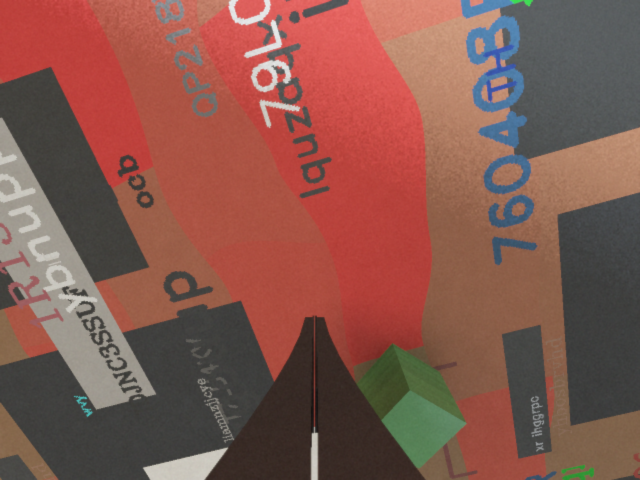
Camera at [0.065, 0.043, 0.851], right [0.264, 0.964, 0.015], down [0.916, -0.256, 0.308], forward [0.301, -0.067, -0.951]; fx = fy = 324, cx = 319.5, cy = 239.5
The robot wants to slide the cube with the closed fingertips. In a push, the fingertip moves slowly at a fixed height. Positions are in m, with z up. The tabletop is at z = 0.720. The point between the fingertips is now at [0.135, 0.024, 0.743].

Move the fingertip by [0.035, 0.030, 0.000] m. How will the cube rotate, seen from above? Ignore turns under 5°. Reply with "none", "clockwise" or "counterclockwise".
clockwise

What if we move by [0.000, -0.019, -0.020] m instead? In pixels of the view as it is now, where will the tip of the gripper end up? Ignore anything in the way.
[273, 317]

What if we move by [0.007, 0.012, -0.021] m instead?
[344, 313]

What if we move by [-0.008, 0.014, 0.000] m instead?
[345, 306]

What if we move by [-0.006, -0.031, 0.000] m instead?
[233, 340]

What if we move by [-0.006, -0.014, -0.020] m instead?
[280, 303]
